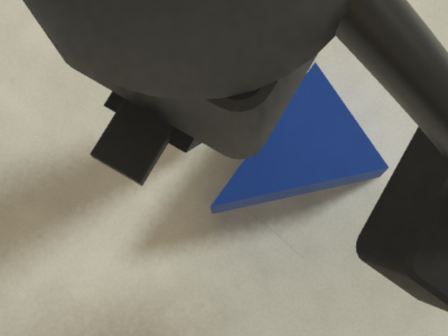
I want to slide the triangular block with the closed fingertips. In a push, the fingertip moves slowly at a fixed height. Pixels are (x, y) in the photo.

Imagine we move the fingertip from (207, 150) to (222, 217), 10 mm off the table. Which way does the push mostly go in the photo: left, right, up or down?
down

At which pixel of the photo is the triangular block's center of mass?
(303, 150)

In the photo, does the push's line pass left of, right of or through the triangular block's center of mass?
Left of it

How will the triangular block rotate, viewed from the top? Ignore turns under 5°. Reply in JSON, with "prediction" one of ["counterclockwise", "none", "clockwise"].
{"prediction": "counterclockwise"}
